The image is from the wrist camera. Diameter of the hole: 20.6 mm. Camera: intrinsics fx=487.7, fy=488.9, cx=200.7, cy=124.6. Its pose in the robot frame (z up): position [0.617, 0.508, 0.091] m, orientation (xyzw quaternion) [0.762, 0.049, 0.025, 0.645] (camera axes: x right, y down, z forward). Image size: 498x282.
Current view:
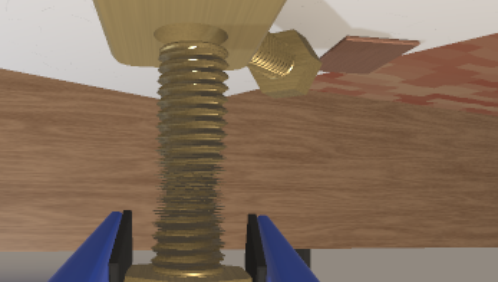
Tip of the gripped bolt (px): (194, 50)
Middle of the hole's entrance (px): (190, 36)
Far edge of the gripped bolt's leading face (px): (193, 59)
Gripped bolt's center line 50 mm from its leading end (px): (188, 235)
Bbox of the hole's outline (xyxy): [153, 22, 228, 48]
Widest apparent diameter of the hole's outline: 74 px
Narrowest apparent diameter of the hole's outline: 26 px
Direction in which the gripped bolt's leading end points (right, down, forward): [0.03, -0.99, 0.13]
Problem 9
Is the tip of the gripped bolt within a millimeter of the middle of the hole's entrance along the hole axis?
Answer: No
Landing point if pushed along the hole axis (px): (194, 38)
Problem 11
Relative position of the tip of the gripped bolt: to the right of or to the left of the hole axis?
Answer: Right
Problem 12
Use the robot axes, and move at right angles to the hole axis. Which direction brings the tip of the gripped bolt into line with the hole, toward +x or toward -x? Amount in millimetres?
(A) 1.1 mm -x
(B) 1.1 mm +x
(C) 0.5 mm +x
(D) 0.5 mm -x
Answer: A
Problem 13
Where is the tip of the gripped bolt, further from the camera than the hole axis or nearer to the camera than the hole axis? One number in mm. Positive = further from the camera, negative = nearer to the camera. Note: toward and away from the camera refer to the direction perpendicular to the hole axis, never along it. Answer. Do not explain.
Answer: 1.3
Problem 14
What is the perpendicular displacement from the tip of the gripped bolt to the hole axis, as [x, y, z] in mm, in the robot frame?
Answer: [-1.1, 1.2, 0.0]
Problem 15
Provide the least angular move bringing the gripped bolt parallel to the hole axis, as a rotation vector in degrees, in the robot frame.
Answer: [-2, 0, 0]
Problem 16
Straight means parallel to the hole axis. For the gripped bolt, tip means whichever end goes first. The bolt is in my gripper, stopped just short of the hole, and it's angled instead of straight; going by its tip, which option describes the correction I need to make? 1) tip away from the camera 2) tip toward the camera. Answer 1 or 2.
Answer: 1
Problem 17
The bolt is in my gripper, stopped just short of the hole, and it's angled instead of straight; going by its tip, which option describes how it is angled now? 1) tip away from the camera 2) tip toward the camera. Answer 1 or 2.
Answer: 2
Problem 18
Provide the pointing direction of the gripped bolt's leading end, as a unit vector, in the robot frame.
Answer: [0.00, 0.04, -1.00]
